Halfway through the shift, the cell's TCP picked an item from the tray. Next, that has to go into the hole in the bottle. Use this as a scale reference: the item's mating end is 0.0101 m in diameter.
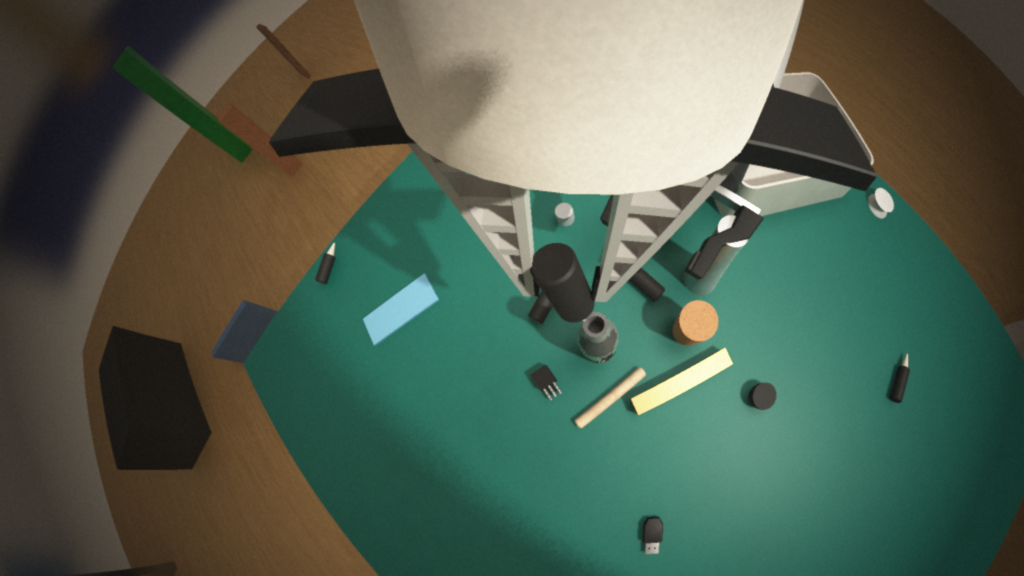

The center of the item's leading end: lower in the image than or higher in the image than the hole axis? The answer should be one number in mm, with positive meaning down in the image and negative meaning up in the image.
+9.5
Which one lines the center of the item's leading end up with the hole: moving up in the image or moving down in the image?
up
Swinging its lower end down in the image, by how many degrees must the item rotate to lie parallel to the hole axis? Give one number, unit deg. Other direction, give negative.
-10
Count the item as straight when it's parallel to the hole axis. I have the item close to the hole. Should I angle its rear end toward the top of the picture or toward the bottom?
Bottom
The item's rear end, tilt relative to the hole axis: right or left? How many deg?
left, 7°
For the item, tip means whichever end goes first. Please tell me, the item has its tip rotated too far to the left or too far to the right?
Too far to the right.
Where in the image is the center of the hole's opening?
[595, 324]
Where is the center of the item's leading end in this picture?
[583, 319]
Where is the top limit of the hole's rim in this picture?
[595, 315]
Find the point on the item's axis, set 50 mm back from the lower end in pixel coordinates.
[553, 263]
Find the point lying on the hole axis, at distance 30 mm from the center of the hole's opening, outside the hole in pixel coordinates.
[594, 314]
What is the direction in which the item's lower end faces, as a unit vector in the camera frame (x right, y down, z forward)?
[0.36, 0.43, 0.83]
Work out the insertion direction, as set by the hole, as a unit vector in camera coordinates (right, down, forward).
[0.24, 0.27, 0.93]
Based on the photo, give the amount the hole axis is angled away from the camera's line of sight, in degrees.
10°
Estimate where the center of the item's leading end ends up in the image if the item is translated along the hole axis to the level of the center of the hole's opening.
[590, 340]
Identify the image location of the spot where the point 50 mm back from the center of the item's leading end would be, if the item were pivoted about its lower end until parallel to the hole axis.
[573, 287]
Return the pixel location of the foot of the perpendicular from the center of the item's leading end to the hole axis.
[591, 297]
